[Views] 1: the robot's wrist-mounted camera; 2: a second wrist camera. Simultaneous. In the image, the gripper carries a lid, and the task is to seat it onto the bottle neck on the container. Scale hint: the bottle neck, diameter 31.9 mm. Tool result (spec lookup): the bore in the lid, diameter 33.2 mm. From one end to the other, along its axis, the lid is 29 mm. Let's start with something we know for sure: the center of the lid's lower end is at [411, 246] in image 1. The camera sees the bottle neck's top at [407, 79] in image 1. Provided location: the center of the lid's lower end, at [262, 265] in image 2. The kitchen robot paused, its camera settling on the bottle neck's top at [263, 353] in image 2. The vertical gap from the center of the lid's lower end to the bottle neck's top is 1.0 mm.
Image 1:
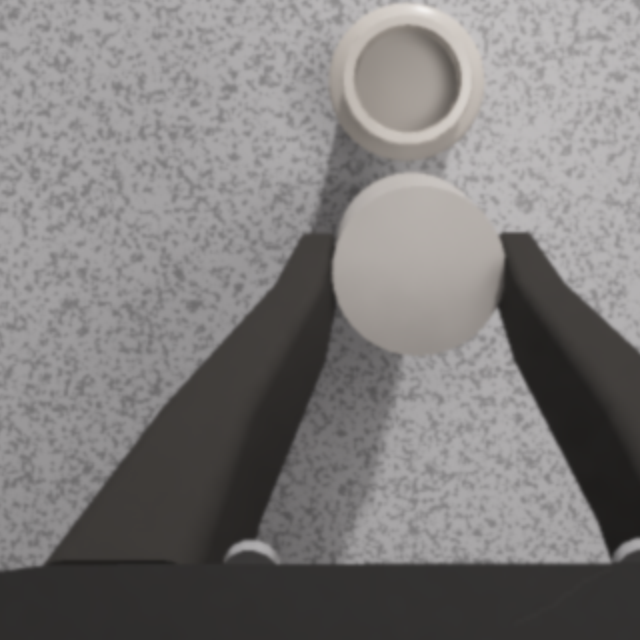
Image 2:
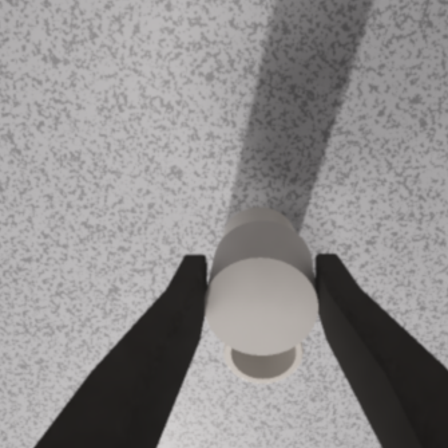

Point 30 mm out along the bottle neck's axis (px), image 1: [409, 73]
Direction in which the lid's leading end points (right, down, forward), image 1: [-0.04, -0.12, 0.99]
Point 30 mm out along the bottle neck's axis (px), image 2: [265, 408]
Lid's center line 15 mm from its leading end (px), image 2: [261, 286]
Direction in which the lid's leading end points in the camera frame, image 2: [0.04, -0.41, 0.91]
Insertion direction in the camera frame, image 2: [0.00, -0.43, 0.90]
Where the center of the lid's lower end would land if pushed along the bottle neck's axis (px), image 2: [262, 264]
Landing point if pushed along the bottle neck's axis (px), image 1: [411, 246]
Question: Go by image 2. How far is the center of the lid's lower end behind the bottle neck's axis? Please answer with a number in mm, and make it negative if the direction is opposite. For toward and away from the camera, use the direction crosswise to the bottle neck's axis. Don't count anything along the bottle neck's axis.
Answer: -40.4
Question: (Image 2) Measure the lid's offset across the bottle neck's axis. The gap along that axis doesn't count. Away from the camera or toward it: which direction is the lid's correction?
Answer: Away from the camera.
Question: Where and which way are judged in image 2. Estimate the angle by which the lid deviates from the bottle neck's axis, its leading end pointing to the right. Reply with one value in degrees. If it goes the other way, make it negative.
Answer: 2.5
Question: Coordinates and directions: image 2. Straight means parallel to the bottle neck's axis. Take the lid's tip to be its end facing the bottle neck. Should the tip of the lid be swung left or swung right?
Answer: It should be swung left.
